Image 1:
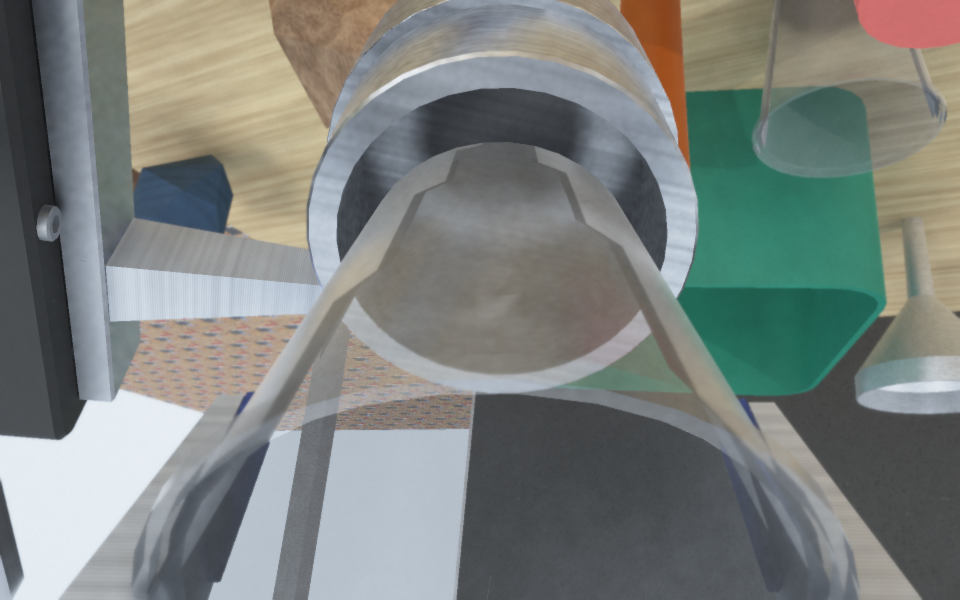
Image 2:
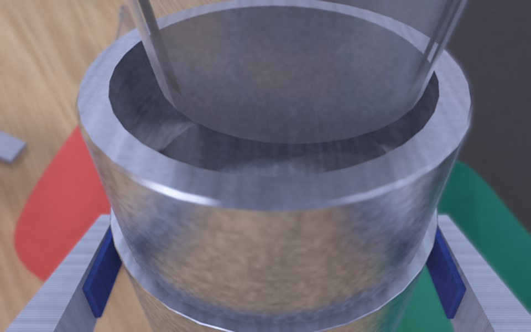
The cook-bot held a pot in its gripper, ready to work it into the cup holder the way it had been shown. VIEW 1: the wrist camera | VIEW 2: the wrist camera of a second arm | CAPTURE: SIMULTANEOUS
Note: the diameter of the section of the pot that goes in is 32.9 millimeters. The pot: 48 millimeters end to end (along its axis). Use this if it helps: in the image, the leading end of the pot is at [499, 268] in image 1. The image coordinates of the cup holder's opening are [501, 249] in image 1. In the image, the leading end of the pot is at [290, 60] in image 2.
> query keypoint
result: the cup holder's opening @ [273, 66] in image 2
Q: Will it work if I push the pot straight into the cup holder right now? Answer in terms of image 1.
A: Yes. It's lined up and straight, so push it straight in.

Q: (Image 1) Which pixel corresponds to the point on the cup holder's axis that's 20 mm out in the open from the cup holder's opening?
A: [500, 353]

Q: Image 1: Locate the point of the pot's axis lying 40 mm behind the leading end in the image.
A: [493, 540]

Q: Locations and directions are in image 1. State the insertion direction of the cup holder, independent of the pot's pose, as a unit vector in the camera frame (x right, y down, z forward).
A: [0.02, -0.58, 0.82]

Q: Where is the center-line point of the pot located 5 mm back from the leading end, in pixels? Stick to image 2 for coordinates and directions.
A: [291, 21]

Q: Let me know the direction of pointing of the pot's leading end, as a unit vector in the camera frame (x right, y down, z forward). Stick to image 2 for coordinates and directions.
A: [0.01, 0.73, 0.68]

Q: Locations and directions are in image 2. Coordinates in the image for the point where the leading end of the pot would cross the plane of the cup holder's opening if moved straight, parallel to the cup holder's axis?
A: [290, 65]

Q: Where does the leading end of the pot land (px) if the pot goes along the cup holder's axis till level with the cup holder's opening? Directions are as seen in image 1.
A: [499, 265]
